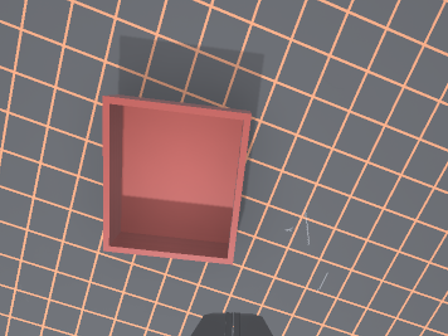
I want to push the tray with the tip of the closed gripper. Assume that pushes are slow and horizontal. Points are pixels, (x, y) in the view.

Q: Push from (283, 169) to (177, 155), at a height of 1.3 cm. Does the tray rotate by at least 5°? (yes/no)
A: yes
